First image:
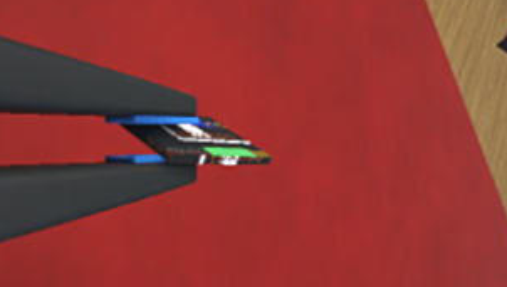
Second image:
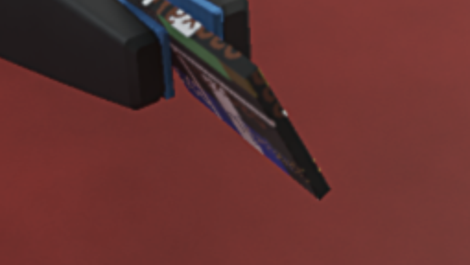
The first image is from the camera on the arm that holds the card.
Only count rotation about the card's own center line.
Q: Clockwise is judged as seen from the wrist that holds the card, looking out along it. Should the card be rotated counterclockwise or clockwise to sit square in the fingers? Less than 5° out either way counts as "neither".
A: Counterclockwise
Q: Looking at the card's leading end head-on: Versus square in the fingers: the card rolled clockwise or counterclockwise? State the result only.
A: Counterclockwise
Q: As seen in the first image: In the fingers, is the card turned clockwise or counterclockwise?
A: Clockwise
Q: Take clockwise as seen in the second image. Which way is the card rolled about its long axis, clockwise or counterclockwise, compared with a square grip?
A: Counterclockwise
